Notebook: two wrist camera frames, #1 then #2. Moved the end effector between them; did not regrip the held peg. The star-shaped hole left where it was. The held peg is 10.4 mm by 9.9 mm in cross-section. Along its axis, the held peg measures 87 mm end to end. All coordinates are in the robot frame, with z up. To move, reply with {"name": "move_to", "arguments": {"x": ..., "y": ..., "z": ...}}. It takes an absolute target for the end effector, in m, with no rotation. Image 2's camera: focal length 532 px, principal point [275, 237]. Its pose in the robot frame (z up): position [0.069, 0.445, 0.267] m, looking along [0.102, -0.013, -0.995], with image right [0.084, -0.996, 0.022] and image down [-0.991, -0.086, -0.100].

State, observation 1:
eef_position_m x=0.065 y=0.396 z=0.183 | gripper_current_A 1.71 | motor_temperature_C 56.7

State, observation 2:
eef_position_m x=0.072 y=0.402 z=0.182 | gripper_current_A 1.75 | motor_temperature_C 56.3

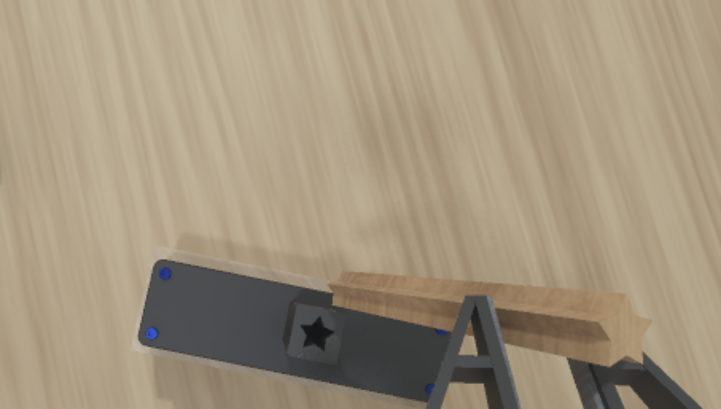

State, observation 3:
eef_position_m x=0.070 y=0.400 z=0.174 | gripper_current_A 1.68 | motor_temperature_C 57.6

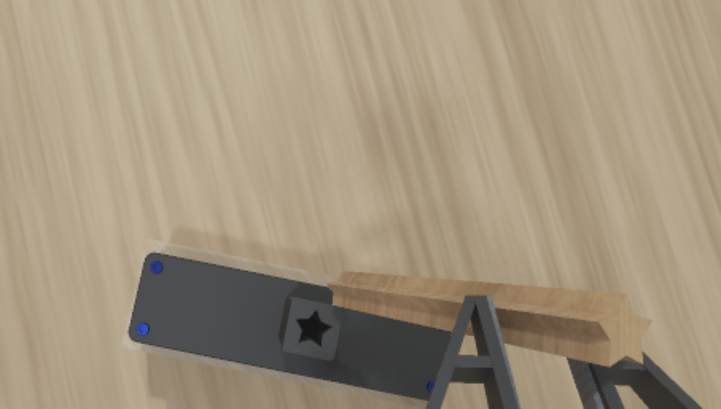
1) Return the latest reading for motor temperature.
57.6 C
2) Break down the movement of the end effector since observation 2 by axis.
x=-0.002 y=-0.002 z=-0.008
